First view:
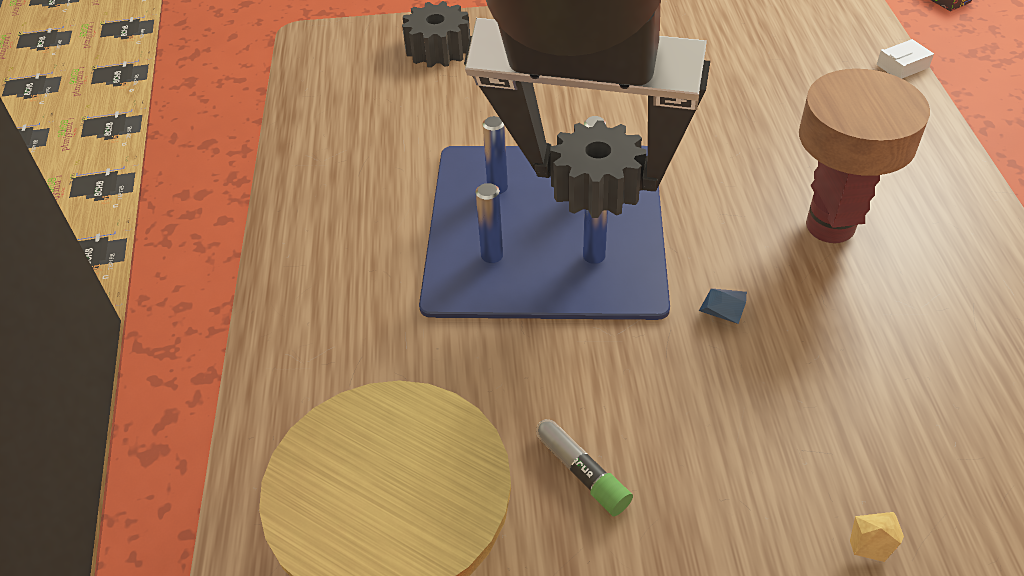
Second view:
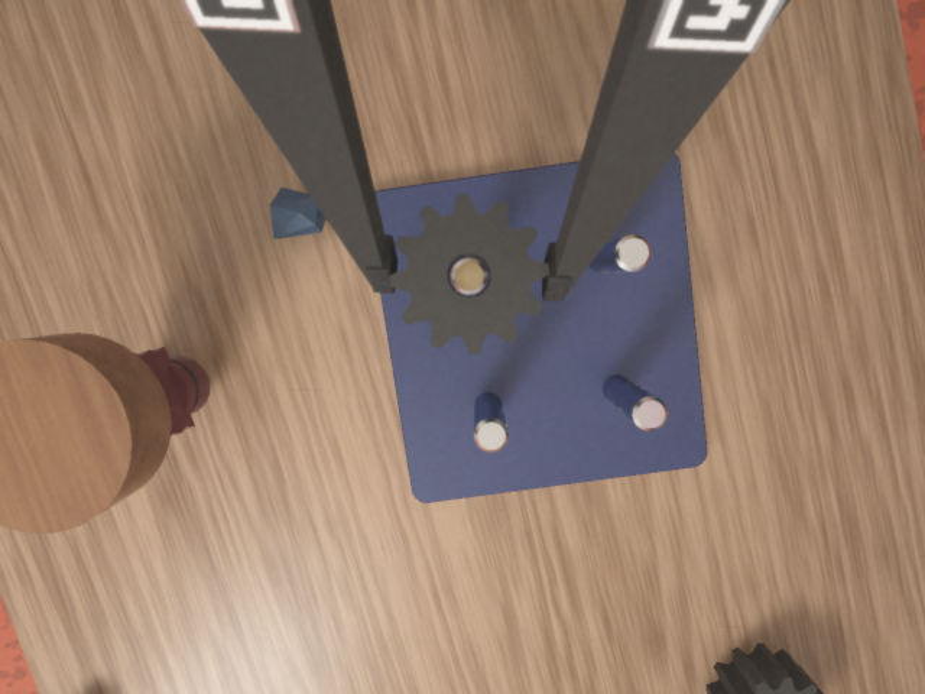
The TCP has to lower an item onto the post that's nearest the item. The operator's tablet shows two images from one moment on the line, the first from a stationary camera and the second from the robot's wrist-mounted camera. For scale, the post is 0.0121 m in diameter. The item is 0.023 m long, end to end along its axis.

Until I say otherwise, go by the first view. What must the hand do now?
It's lined up and straight, so slide it straight on.
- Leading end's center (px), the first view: [597, 186]
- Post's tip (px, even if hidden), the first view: [597, 189]
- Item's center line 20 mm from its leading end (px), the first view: [598, 155]
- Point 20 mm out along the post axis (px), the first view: [598, 159]
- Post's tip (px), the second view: [469, 276]
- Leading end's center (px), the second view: [469, 276]
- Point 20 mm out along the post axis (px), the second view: [468, 275]
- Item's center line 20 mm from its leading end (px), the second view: [469, 275]
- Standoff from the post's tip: 2.4 mm
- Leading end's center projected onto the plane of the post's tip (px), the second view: [469, 276]
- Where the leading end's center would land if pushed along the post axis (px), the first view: [597, 189]
